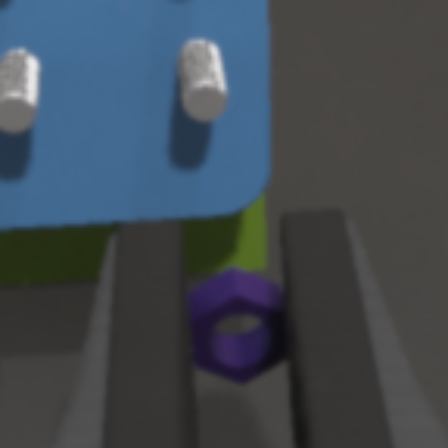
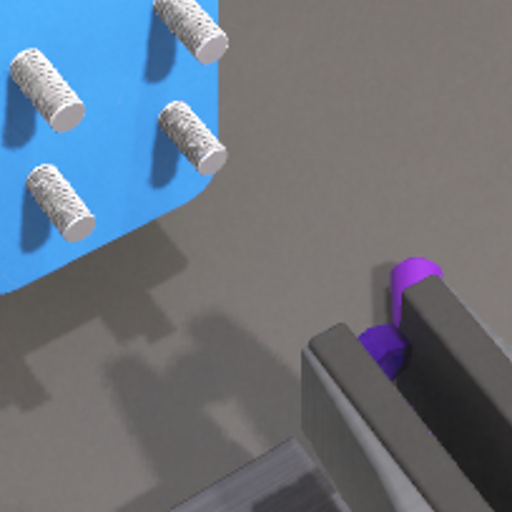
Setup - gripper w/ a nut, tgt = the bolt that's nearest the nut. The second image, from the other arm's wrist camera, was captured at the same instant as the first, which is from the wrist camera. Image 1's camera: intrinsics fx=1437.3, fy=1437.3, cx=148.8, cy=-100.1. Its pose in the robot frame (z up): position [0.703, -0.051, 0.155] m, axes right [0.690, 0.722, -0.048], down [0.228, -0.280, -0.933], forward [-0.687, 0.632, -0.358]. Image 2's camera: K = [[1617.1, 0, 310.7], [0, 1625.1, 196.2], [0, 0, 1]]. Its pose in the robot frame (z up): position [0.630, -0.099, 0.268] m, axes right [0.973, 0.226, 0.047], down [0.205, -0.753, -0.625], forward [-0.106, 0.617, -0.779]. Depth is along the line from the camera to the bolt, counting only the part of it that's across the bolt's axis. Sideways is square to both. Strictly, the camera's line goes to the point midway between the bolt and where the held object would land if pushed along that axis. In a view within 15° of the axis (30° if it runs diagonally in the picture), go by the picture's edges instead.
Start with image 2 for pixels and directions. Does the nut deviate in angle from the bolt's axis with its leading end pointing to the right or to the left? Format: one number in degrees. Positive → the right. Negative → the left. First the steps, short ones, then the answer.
Leading end at [366, 346]
10 mm back along its center line: [406, 393]
If it were straight, that would be at [406, 393]
The difference has a component of 0.0 px to the right
At about 6.73 px/mm, that's 0.0 / 6.73 = 0.0 mm
Its tail end leans asin(0.0 / 10) = 0° that way
So: 0

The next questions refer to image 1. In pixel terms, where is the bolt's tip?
[205, 102]

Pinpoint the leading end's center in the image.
[235, 309]

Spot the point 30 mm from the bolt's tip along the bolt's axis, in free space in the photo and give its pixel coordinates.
[225, 233]

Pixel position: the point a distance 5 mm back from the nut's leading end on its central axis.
[240, 340]

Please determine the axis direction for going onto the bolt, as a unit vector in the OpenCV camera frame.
[-0.04, -0.36, 0.93]

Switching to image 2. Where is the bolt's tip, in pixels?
[213, 162]

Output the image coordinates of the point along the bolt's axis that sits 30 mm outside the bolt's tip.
[319, 287]

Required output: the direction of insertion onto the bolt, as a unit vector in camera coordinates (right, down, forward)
[-0.58, -0.65, 0.49]

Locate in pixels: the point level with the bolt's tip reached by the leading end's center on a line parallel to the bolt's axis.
[213, 165]

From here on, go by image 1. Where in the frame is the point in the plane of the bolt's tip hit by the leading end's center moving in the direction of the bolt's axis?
[205, 107]

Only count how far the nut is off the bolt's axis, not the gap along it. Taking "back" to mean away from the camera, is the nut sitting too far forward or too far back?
too far back

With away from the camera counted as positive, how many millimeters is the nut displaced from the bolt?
0.8 mm
